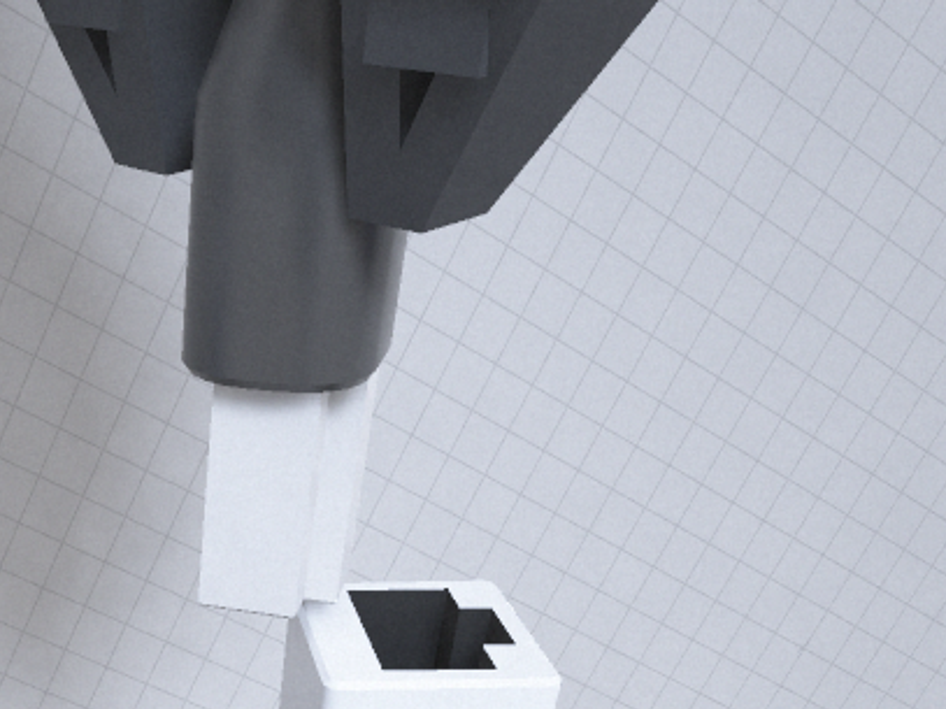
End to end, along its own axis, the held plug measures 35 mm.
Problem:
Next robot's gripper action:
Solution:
Turn the held plug 20 degrees anticlockwise, as seen from its tail end. Move the held plug 10.7 mm to the right and 3.2 mm nearer to the camera. Then push it straight in.

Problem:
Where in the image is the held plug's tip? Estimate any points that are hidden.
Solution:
(264,581)

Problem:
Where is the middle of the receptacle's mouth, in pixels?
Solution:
(417,627)

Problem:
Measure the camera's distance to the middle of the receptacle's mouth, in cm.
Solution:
8.6 cm

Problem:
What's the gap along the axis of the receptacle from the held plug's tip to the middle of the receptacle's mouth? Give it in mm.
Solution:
1.1 mm

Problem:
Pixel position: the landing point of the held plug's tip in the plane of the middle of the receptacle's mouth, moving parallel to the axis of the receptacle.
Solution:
(263,595)

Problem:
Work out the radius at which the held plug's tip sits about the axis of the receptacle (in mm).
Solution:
11.2
